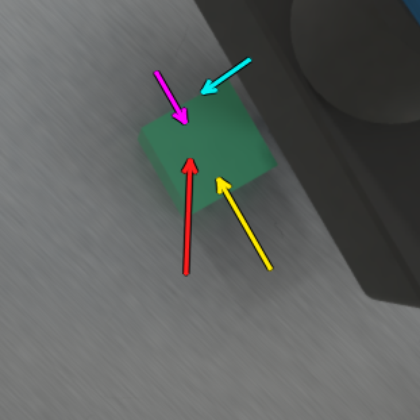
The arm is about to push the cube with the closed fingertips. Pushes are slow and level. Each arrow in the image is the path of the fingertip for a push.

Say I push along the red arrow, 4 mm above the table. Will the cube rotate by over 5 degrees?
Yes.
